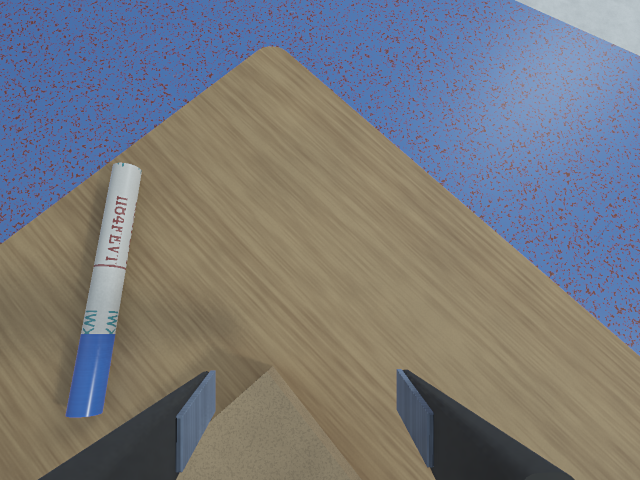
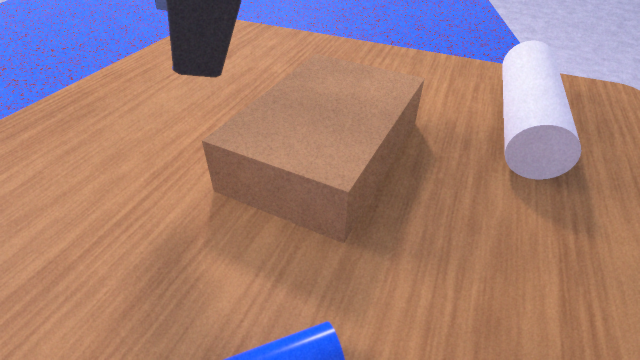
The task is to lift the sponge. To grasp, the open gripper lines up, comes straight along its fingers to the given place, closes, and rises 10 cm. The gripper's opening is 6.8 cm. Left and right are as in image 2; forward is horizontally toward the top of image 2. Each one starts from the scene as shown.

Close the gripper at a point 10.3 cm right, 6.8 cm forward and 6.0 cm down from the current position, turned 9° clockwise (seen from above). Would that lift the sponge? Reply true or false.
false

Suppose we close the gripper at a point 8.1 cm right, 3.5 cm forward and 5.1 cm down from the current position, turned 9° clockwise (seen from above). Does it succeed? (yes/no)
no

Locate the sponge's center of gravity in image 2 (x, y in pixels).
[327, 130]

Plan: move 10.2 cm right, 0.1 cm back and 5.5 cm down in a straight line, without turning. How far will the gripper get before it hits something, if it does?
About 7.7 cm

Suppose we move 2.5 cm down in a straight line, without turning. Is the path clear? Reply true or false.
true
